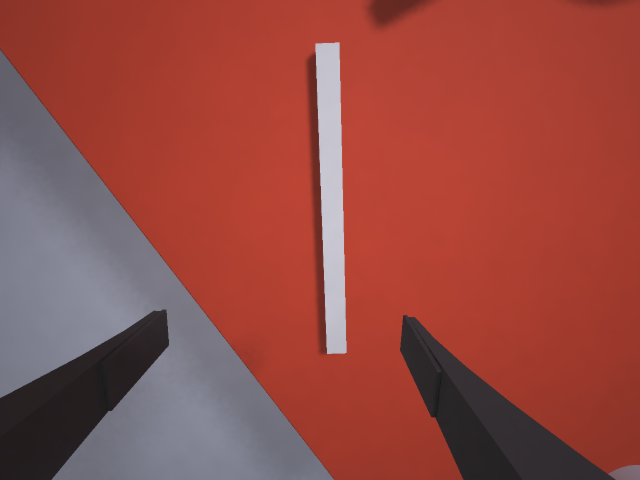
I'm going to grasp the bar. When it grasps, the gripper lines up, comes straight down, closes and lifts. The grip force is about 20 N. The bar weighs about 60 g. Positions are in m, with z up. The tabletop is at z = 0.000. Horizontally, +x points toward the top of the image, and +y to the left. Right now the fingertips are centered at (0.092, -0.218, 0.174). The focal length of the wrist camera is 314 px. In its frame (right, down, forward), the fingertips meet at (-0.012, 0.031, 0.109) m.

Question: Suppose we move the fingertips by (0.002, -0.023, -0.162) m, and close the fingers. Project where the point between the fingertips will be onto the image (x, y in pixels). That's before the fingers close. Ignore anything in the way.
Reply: (331, 235)

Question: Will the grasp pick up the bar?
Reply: Yes.
